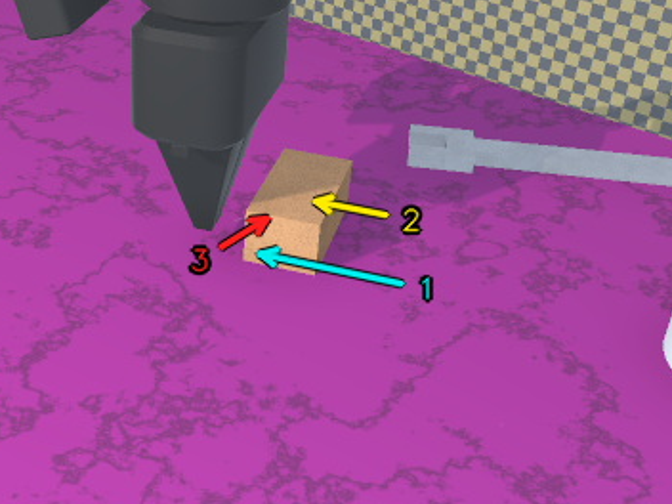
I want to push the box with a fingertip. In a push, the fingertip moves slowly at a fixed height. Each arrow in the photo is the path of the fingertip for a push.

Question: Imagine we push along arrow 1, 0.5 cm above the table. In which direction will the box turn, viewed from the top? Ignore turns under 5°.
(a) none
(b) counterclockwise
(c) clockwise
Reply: c

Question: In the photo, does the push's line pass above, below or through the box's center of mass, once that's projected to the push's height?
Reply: Below it

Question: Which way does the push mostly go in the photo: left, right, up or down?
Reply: left

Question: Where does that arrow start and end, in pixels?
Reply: From (401, 283) to (260, 254)
